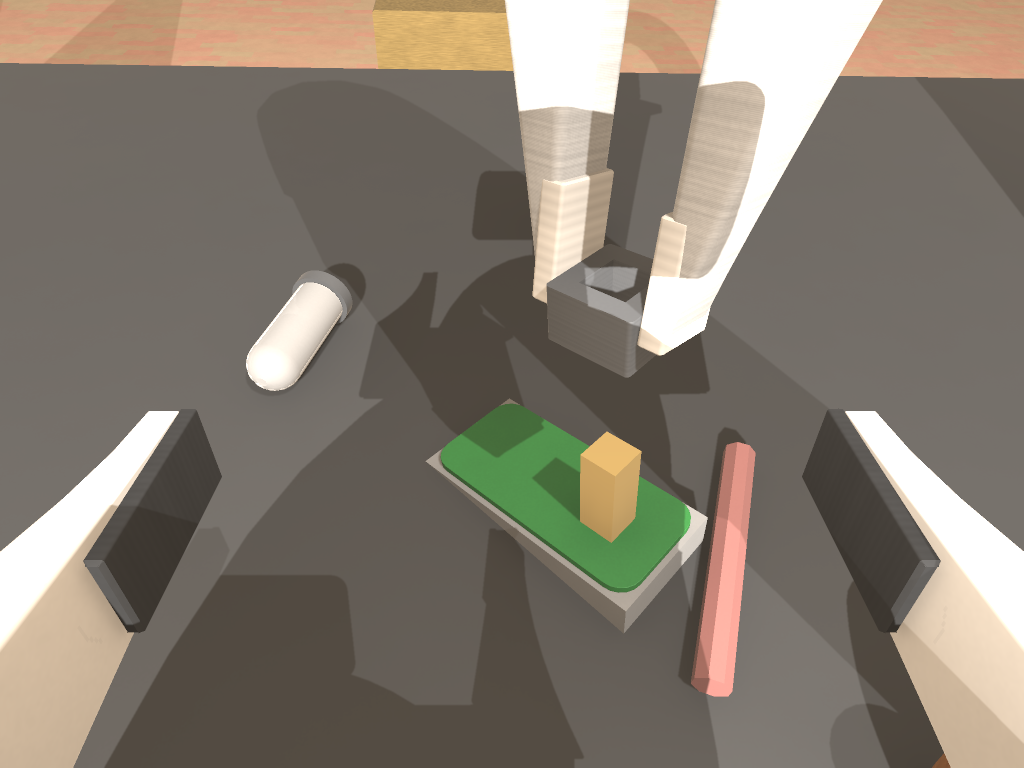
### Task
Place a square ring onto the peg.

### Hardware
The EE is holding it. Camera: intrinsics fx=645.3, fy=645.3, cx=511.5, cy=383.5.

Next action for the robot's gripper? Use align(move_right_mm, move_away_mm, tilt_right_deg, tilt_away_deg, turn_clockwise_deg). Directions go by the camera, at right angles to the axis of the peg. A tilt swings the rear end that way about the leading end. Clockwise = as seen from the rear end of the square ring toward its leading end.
align(0.0, -0.3, 0, 0, 0)
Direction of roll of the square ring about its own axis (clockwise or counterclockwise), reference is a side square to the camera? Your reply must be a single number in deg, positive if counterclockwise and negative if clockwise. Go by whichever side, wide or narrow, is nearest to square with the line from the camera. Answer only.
-35.2
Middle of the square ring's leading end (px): (616, 334)
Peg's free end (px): (610, 453)
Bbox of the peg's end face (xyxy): [580, 431, 641, 476]
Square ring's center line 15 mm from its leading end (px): (619, 282)
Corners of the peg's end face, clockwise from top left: (580, 454), (606, 431), (641, 451), (615, 476)
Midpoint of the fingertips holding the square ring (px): (615, 313)
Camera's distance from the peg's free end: 19.1 cm
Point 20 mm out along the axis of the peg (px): (613, 402)
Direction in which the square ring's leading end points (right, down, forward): [0.07, 0.75, 0.65]
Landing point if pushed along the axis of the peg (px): (610, 452)
